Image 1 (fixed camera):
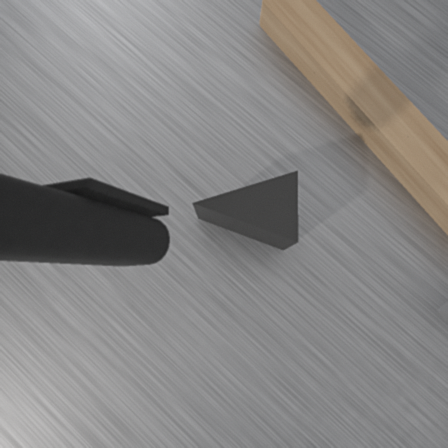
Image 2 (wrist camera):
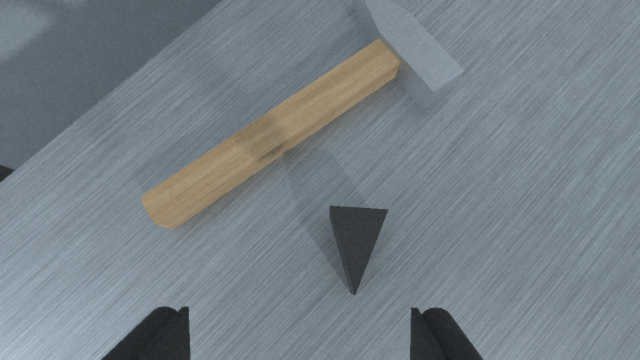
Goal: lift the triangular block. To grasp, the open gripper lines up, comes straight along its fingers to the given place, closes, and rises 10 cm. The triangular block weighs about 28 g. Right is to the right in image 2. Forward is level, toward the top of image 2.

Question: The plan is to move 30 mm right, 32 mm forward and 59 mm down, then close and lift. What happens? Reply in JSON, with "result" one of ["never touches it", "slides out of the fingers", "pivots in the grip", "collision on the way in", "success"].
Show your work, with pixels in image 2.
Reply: Open fingertips: [290, 253] and [439, 253]
Their height above the table: 43 mm
Way in: clear.
The fingers overlap it by 2 mm from their tips.
They meet a corner or a slope.
That's too steep for friction to hold.
Answer: {"result": "slides out of the fingers"}
